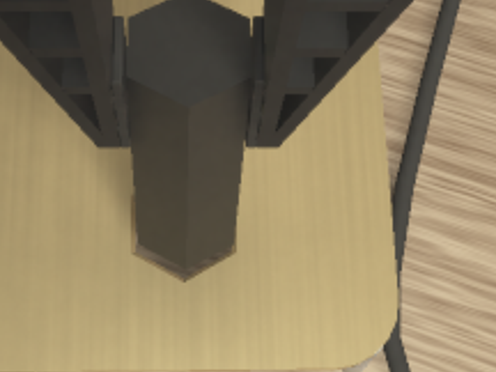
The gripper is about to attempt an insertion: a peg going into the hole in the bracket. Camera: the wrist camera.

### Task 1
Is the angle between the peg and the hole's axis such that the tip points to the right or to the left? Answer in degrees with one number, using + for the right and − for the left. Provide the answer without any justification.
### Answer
-1
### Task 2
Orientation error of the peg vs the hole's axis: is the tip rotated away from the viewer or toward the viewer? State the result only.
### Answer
toward
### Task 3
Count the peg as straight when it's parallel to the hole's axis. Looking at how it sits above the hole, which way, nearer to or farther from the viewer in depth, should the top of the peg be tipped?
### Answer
Toward the viewer
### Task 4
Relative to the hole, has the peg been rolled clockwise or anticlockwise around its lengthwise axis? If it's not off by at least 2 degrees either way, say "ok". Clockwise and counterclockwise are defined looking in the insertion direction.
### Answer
ok
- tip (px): (186, 219)
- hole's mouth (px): (183, 223)
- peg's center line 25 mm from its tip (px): (187, 153)
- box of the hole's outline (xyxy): [135, 174, 232, 274]
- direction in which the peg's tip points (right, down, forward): [-0.01, 0.49, 0.87]
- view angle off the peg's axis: 26 degrees
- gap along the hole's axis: 3.4 mm
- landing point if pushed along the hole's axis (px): (186, 224)
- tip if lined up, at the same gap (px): (183, 218)
